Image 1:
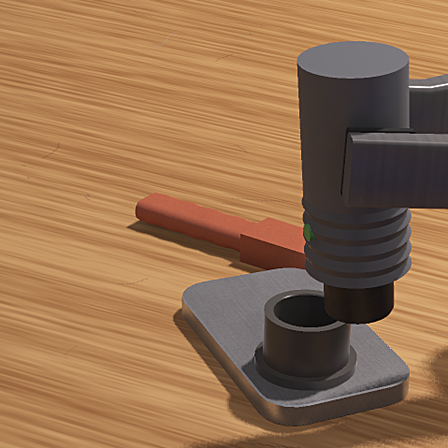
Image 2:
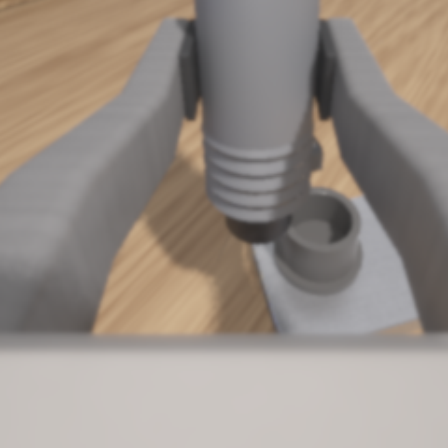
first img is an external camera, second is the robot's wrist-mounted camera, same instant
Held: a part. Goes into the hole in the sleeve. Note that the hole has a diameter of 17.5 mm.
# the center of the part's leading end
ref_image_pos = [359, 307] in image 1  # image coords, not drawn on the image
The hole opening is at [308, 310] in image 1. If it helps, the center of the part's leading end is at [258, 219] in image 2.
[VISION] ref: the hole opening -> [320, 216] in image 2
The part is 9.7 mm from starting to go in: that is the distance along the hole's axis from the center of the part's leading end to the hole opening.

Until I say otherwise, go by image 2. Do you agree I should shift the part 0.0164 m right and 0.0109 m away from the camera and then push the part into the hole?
No. Swing the part's top 5 deg towards the camera, pivoting on its lower end. Then make that move, and push it straight in.
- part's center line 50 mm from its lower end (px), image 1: [354, 113]
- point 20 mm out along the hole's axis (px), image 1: [311, 238]
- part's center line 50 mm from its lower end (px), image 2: [257, 34]
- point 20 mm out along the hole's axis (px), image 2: [326, 162]
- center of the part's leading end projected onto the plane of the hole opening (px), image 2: [258, 244]
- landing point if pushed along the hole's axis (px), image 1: [357, 342]
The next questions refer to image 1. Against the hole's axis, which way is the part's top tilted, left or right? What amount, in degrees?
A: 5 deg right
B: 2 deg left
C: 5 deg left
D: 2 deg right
C
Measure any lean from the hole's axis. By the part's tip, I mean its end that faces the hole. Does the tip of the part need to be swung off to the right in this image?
No.
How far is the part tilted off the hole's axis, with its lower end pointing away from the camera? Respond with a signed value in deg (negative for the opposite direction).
1
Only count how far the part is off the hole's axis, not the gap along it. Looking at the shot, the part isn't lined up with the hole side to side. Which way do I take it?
Left
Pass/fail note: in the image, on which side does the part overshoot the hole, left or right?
Right
